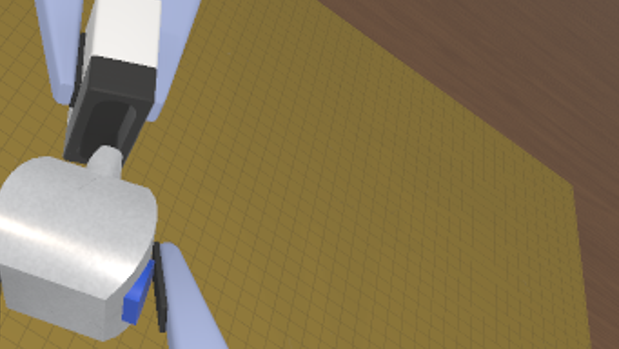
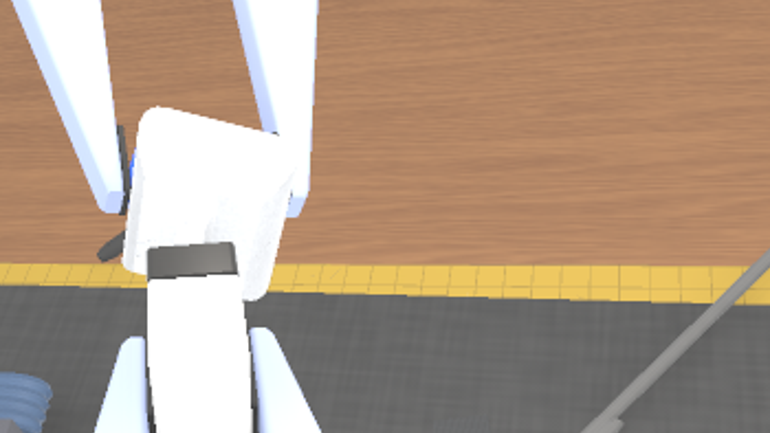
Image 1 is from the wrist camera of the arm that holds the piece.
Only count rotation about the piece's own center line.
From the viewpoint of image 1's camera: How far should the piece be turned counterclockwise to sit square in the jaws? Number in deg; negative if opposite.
1
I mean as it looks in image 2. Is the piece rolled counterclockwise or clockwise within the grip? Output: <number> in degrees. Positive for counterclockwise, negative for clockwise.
1
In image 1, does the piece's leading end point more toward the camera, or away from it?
Away
